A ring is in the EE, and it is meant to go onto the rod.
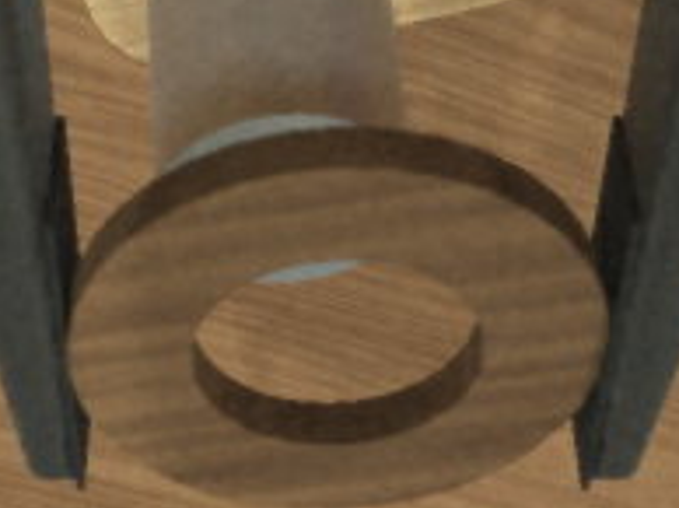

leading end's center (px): [335, 314]
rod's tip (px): [286, 203]
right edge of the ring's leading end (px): [600, 294]
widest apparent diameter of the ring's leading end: 529 px
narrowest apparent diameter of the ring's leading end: 343 px
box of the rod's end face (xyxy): [155, 114, 416, 282]
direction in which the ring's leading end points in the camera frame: [-0.03, -0.79, 0.61]
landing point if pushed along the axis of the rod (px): [321, 181]

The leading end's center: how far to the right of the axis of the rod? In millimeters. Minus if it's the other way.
+3.0

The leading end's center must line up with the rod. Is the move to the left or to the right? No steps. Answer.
left

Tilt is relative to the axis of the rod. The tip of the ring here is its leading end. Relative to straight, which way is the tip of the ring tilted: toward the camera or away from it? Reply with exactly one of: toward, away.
away

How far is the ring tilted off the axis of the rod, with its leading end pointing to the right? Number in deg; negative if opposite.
+1.6

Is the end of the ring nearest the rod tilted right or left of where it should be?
right

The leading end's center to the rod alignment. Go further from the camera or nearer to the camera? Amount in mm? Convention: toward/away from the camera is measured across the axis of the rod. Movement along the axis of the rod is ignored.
further, 2.2 mm
